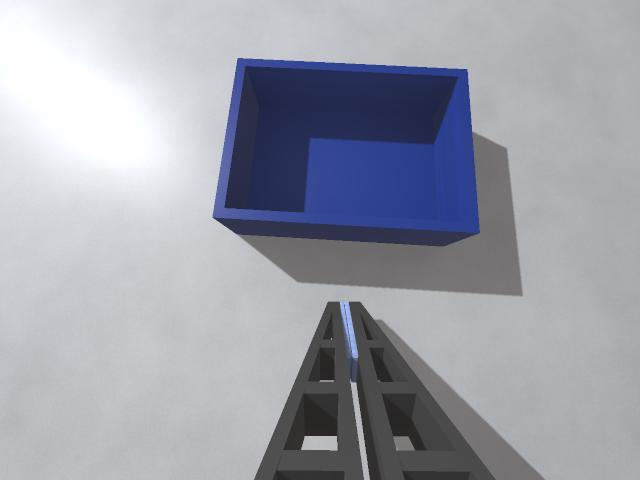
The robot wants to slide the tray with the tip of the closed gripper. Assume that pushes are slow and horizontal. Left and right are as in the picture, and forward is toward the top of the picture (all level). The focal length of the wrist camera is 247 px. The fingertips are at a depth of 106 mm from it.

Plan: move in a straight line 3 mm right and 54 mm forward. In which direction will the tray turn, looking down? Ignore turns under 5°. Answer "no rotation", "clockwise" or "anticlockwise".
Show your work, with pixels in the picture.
The push goes from (343, 312) to (347, 194).
In the picture, it goes mostly up.
The center of mass is at (344, 161).
The push's line passes through the center of mass.
Pushing up, through the center of mass, slides it with almost no turn.
Answer: no rotation
